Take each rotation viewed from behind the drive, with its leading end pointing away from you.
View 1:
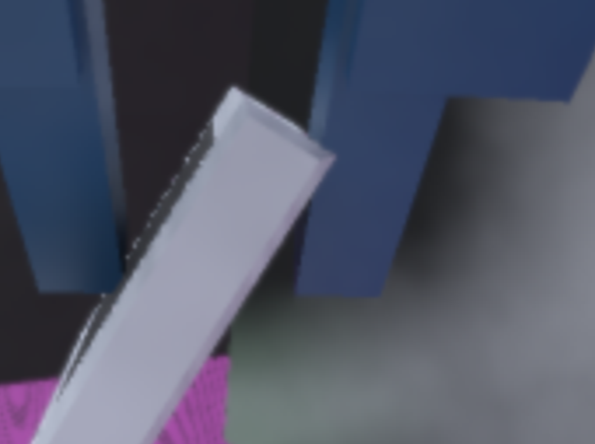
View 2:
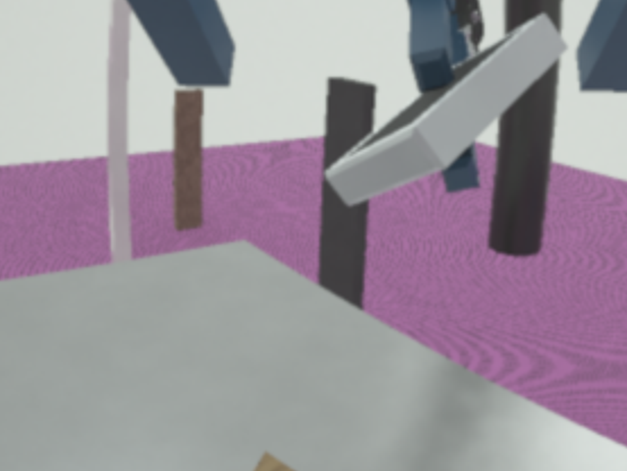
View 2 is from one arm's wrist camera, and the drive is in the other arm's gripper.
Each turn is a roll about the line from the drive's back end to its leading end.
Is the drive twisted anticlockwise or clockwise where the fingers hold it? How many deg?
31° clockwise
